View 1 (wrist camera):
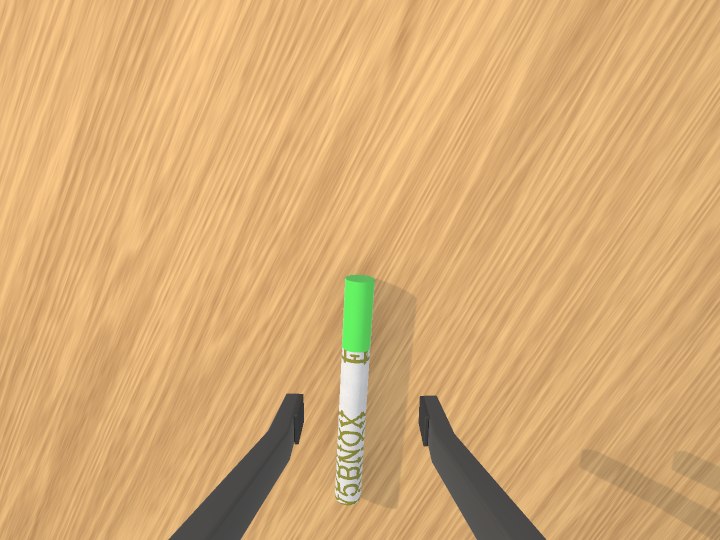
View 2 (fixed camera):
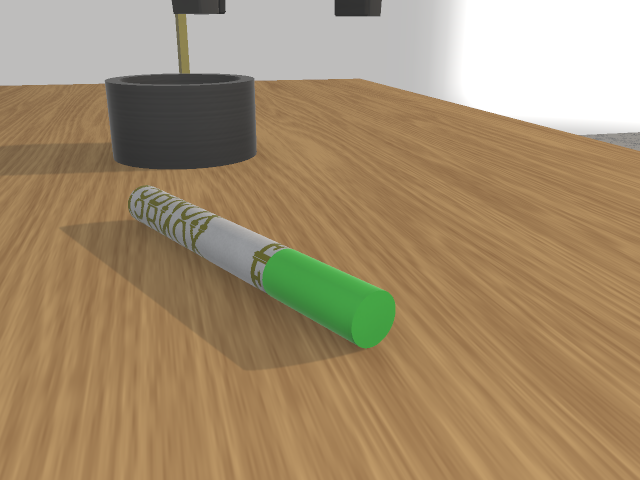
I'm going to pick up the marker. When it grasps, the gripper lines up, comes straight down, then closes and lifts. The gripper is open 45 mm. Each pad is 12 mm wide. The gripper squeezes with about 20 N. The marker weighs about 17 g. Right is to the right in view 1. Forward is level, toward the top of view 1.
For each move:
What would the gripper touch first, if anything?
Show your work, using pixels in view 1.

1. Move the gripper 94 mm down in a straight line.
Path of the gripper's tip: [361, 408] to [362, 322]
Height above the table: 83 mm to -11 mm
After 84 mm, a finger hits the table at [401, 320].
Answer: The table
